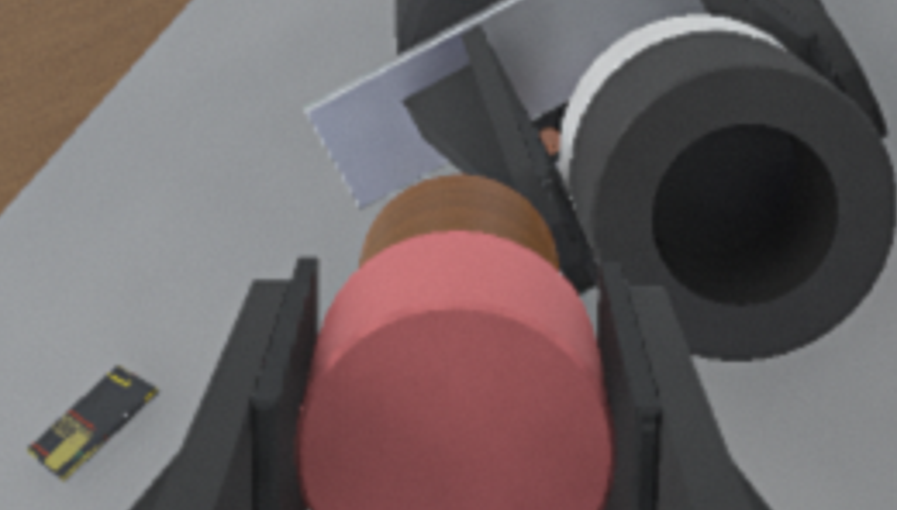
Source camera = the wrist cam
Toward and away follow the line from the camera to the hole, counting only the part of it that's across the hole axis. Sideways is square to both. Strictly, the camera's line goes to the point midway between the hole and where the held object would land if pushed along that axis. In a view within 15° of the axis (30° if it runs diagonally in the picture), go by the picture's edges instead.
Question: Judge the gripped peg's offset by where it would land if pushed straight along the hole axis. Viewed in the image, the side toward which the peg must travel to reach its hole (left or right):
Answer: Right

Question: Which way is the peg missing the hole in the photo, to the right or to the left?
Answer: It's missing it to the left.

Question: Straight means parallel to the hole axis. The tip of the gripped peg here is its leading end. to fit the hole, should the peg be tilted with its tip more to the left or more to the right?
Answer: left
